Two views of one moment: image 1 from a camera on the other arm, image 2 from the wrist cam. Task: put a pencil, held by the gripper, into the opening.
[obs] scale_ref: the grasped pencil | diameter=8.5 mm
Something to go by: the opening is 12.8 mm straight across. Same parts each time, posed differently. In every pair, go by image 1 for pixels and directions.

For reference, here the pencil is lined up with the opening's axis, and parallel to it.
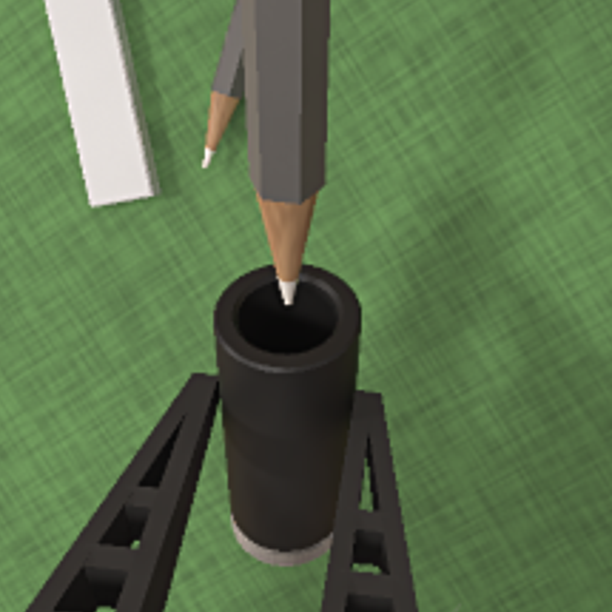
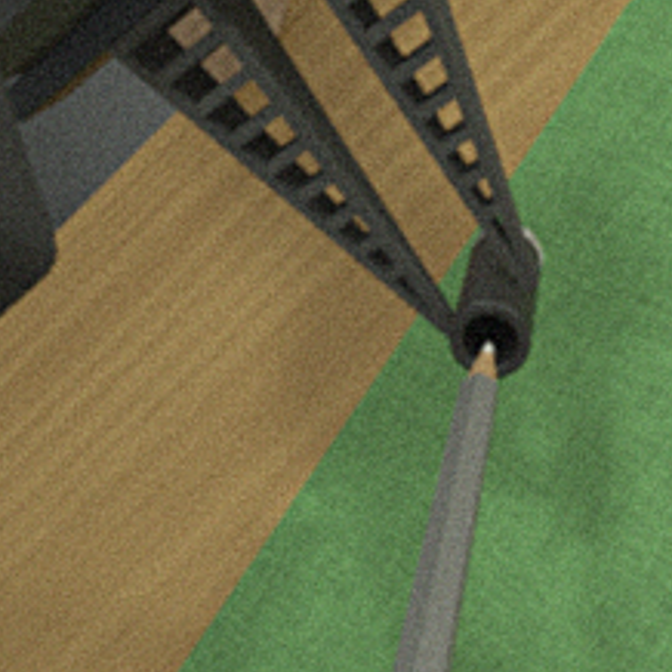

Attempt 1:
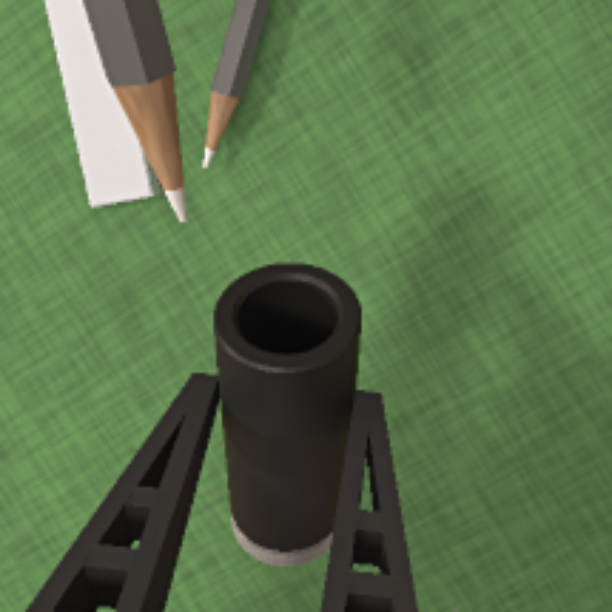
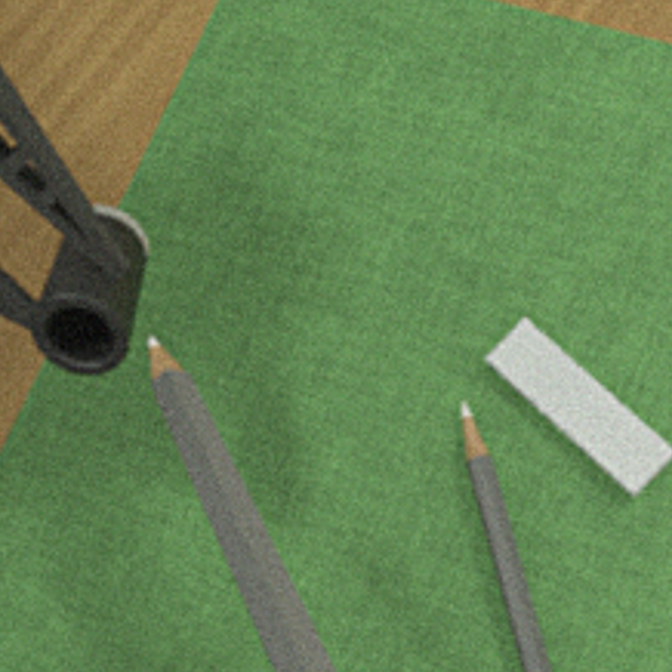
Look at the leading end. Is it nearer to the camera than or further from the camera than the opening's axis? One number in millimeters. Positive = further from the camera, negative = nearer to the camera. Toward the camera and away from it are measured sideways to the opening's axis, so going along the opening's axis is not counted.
10

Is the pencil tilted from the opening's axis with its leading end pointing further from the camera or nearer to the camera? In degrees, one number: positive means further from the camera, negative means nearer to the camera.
-13.4
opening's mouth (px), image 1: [288, 312]
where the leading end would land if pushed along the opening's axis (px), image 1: [188, 265]

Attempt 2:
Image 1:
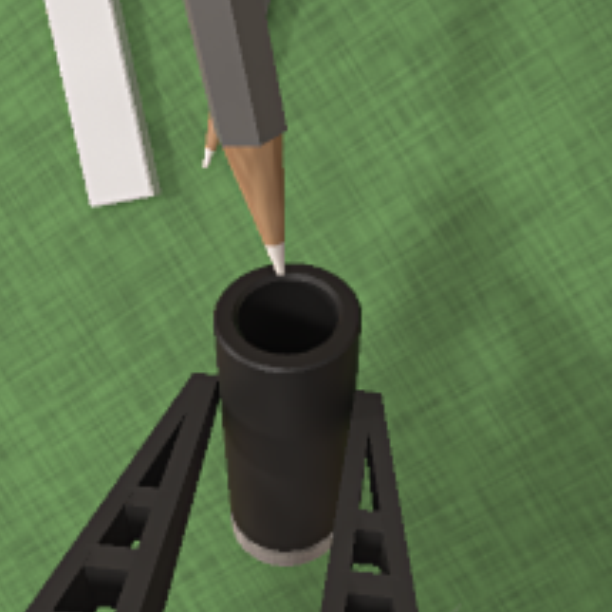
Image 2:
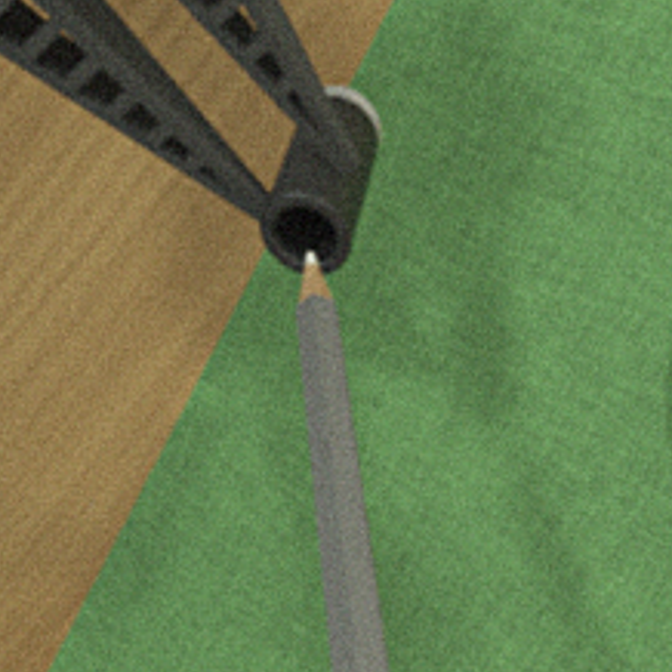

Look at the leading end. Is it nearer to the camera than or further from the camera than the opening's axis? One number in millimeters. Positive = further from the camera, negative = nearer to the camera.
2

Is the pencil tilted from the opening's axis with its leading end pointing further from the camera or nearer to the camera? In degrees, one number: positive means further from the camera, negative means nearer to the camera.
-10.5
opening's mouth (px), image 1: [288, 312]
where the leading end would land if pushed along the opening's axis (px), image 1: [281, 302]
